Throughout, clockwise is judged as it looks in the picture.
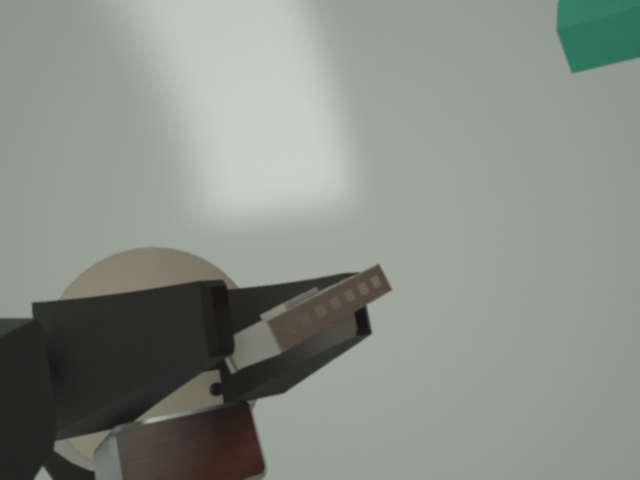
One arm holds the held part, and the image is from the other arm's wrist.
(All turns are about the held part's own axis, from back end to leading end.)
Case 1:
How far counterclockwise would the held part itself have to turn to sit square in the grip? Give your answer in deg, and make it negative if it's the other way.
-17.7
